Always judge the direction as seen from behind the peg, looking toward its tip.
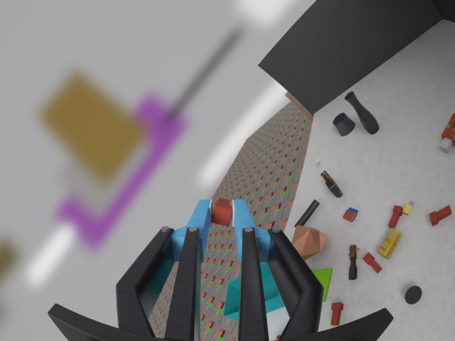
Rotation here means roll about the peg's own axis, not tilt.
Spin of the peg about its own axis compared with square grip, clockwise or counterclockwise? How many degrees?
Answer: Clockwise, 14°
